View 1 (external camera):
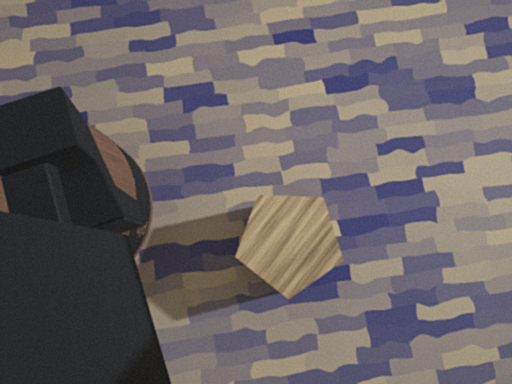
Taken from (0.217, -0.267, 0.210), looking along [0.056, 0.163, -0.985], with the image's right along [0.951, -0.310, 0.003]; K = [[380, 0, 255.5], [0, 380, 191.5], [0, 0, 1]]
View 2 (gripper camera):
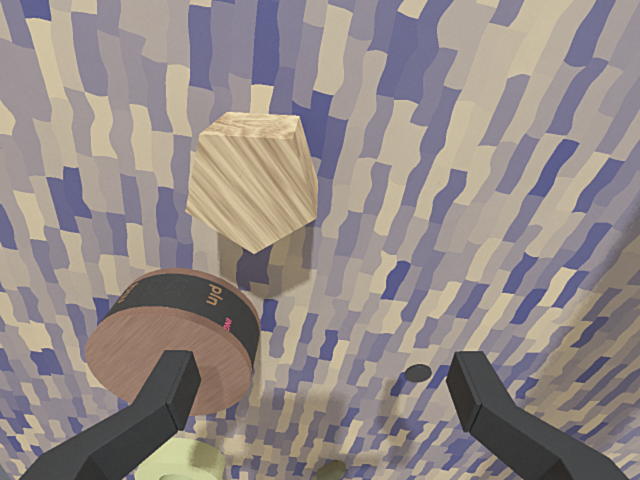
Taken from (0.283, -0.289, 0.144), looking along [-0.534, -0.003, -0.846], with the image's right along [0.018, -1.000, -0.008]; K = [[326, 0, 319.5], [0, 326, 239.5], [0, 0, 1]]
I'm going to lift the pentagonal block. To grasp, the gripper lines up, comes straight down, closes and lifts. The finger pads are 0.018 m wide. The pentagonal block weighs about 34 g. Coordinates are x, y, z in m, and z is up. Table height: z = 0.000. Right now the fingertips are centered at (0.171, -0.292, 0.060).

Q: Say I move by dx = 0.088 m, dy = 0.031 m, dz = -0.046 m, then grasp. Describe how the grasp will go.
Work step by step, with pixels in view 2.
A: Open fingertips: (112, 109) and (380, 108)
Their height above the table: 0.014 m
Way in: clear.
The fingers overlap it by 0.022 m from their tips.
Width at the pads: 0.032 m
Once gripped, the pads press on it about 20° from head-on.
Weight: about 34 g
Center of mass: (258, 176), 0.020 m horizontally from the middle of where it's gripped
The pads can hold that.
Answer: It's held firmly, and lifts cleanly.
